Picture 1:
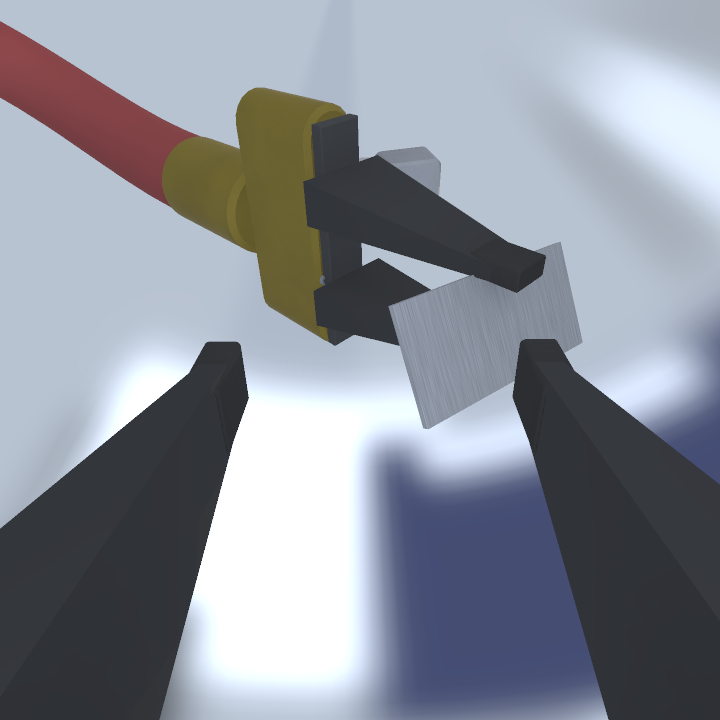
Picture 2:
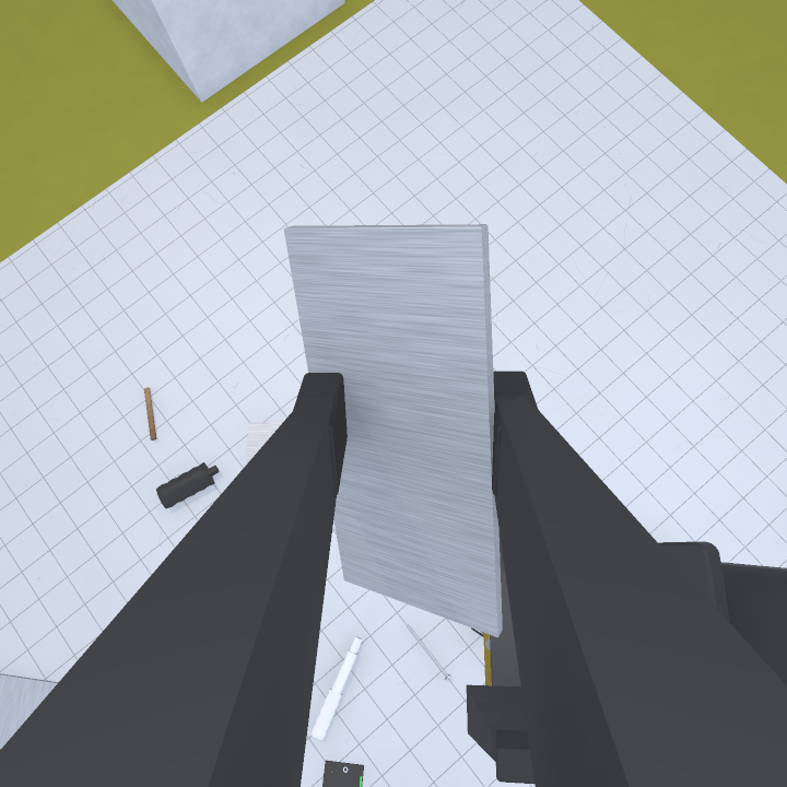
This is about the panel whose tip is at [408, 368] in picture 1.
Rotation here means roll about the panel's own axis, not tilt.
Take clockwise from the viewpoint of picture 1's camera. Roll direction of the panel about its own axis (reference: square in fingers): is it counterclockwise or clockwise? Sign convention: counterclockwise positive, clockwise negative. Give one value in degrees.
+30

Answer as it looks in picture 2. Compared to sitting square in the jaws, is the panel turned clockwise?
yes

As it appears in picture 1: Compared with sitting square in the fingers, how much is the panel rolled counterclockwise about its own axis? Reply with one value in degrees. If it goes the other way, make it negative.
+30

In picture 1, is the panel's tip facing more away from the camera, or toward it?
toward
